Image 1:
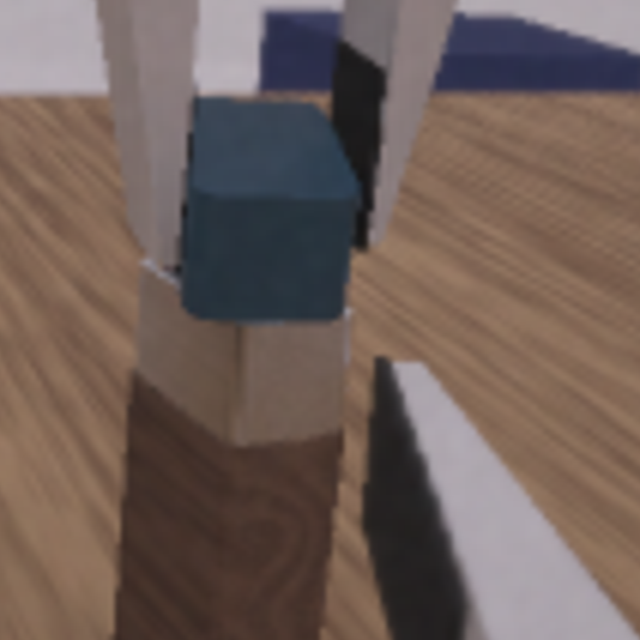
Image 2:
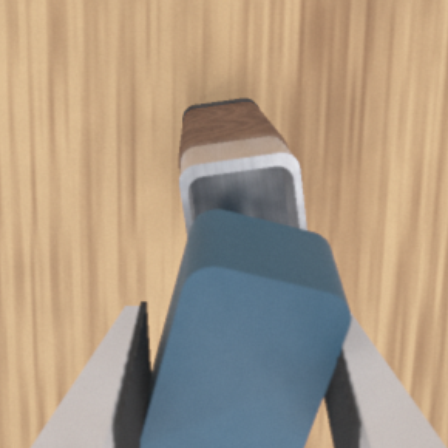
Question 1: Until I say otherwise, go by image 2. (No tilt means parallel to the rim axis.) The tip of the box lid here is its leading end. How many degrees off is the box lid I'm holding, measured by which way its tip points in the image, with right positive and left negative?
4°

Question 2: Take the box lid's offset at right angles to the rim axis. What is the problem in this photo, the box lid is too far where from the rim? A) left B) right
A

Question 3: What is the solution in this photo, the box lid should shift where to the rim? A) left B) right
B

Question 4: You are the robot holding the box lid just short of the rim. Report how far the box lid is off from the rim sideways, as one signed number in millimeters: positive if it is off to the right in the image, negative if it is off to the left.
-4.5 mm

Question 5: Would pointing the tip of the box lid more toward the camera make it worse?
Yes

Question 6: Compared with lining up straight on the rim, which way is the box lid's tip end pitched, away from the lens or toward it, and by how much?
Toward the lens, 8°

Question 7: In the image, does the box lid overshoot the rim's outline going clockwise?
Yes.

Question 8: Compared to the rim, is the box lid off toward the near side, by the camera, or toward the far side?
Toward the far side, 8.3 mm.

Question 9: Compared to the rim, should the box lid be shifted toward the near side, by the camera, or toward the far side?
Toward the near side, 8.3 mm.

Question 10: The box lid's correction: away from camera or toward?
Toward the camera.

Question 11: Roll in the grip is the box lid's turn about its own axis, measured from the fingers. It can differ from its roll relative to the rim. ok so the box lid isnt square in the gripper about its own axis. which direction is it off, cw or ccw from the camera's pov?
cw

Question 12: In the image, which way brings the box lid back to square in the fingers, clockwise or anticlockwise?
anticlockwise
